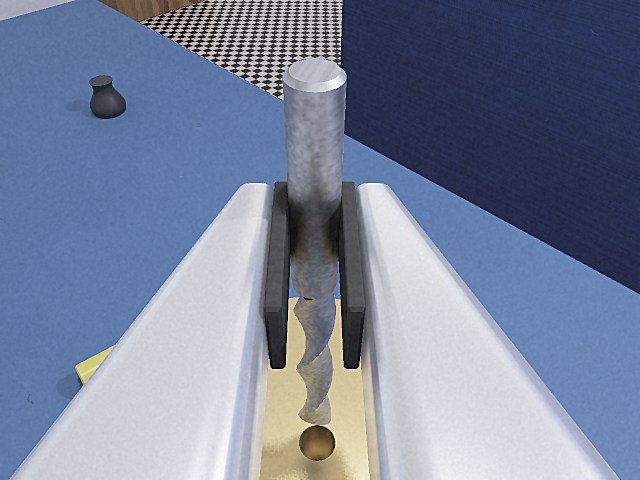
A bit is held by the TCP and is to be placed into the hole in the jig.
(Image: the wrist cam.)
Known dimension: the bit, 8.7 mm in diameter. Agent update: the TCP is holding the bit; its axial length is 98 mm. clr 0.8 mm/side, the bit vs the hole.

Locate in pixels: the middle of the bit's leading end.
(314, 417)
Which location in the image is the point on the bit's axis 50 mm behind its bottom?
(314, 296)
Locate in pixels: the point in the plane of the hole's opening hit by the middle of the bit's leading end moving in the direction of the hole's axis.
(314, 442)
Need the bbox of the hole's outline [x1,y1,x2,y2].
[299, 425, 335, 460]
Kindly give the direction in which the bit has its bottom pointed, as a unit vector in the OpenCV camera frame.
[0.00, 0.72, 0.69]
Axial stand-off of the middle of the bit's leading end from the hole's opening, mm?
14.8 mm
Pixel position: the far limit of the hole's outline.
(317, 425)
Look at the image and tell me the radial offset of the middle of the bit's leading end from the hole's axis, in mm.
0.7 mm
